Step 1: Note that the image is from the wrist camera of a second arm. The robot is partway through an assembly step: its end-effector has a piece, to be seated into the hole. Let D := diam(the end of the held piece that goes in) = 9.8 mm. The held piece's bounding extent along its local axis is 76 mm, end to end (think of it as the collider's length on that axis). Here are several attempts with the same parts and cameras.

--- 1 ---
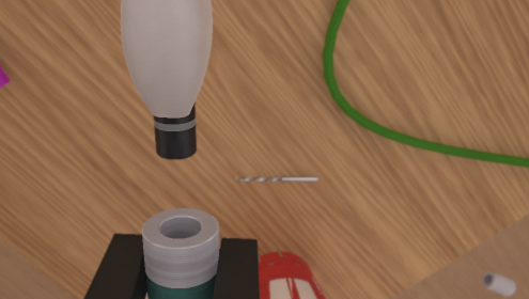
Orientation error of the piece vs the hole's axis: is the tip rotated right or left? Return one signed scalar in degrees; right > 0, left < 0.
0

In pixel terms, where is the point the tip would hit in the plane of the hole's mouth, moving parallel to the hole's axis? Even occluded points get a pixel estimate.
(180, 226)

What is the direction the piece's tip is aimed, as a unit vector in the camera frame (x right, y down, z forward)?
[-0.01, 0.90, 0.44]

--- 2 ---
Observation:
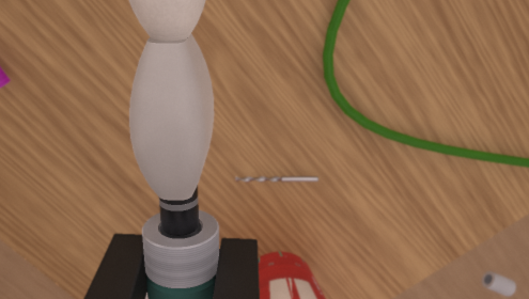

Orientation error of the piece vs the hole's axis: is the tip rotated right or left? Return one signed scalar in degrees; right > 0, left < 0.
0

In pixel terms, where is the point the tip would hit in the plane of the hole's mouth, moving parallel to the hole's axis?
(180, 226)

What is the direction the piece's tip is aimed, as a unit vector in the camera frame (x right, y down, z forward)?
[-0.01, 0.90, 0.44]

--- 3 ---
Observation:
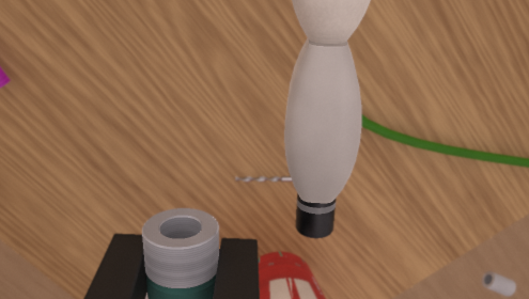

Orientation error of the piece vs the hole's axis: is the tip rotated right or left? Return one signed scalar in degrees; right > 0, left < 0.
0

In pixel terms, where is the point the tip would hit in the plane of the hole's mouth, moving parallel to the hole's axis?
(314, 229)

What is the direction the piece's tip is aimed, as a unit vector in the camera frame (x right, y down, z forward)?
[-0.01, 0.90, 0.44]

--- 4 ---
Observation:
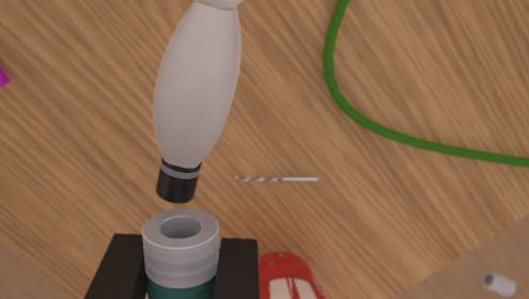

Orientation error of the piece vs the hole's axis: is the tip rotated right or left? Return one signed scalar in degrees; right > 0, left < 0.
-13

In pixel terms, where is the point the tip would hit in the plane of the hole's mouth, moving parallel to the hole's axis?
(176, 223)

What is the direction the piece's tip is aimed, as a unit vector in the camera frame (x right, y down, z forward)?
[-0.25, 0.87, 0.43]

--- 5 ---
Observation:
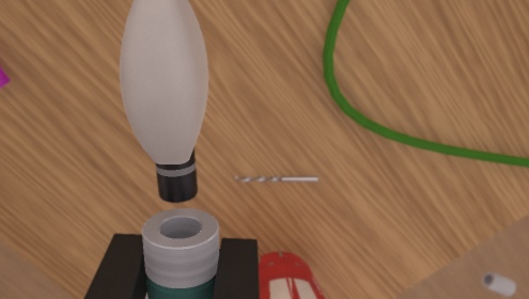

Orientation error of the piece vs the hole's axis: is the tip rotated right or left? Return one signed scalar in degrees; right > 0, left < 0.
2

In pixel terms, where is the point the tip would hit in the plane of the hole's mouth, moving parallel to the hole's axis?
(180, 226)

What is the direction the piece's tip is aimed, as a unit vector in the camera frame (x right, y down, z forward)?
[0.03, 0.90, 0.44]

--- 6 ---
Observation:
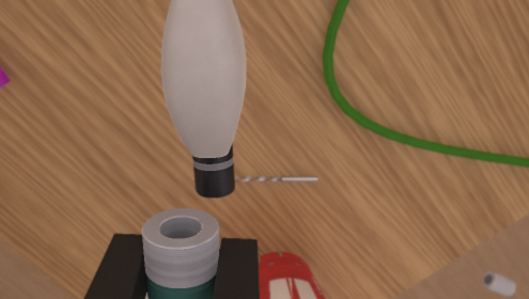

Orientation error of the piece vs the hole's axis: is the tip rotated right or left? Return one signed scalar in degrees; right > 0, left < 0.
3

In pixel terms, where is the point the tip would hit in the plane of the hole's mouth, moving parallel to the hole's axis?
(216, 230)

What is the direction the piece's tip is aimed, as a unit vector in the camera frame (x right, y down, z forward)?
[0.04, 0.91, 0.40]

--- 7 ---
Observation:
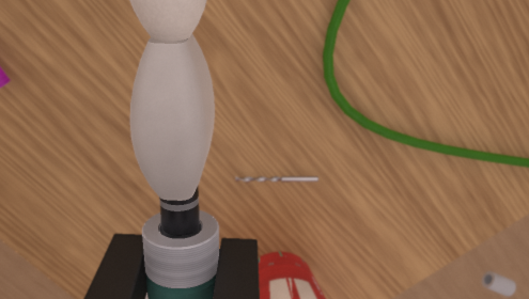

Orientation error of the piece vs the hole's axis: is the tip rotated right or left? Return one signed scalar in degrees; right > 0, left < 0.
0

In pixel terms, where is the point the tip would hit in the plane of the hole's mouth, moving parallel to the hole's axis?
(180, 226)

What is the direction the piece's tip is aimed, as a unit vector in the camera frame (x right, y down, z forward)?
[-0.01, 0.90, 0.44]
